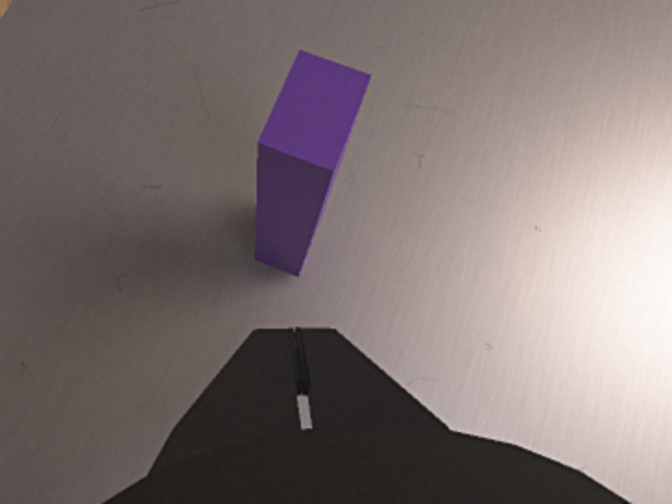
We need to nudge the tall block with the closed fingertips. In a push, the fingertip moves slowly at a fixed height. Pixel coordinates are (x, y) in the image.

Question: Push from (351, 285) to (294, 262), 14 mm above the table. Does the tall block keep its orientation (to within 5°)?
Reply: No
